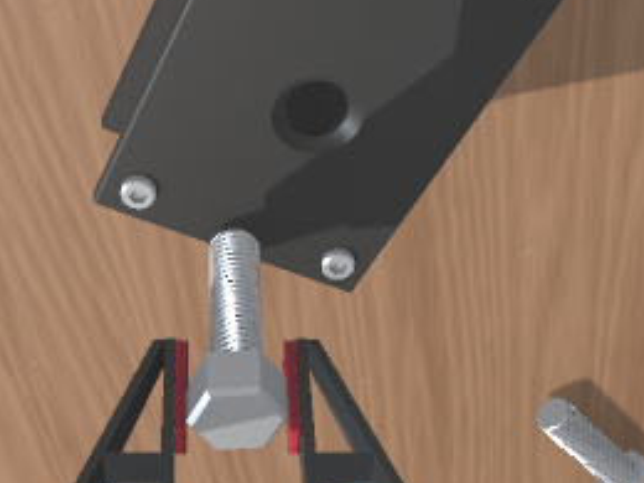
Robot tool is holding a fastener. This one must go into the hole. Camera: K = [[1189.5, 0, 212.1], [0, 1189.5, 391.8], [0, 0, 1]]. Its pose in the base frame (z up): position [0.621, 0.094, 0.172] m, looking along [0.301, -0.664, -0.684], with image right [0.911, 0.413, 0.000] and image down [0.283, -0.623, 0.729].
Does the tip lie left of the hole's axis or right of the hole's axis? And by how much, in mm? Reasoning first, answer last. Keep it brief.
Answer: Tip at [234, 247], hole at [317, 115]
Gap along the axis ≈ 2.1 mm
Pushed straight in, it lands at [234, 238]
Its miss has a component of 90.1 px left
Scale that way ≈ 6.57 px/mm
Offset = 90.1 / 6.57 = 13.7 mm
Answer: Left, 13.7 mm
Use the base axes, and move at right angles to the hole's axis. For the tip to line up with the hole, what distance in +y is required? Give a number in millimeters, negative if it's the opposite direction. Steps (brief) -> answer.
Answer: Move right ≈ 13.7 mm, along [0.87, 0.49, 0.00]
Move away from the camera ≈ -21.9 mm, along [0.49, -0.87, 0.00]
y: 13.7 × 0.49 + -21.9 × -0.87 = 25.8 mm
Answer: +25.8
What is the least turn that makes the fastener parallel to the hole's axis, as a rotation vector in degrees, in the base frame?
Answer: [0, 0, 0]
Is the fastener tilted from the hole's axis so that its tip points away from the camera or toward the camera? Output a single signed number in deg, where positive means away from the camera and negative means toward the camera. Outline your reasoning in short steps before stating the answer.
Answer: If it were straight, the fastener would be seen about 40° from end-on
It's seen about 40° from end-on
Its tail end leans 40 - 40 = 0°
Answer: 0
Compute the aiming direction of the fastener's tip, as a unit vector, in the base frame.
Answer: [0.00, 0.00, -1.00]
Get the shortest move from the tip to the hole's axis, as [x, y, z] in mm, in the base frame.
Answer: [1.3, 25.8, 0.0]
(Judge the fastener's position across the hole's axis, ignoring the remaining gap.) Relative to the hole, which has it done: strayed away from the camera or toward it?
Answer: away
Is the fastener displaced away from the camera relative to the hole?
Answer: Yes
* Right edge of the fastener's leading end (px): [258, 245]
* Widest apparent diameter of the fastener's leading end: 48 px
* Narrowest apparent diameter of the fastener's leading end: 37 px
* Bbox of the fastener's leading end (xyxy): [210, 228, 258, 265]
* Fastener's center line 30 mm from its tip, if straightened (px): [236, 384]
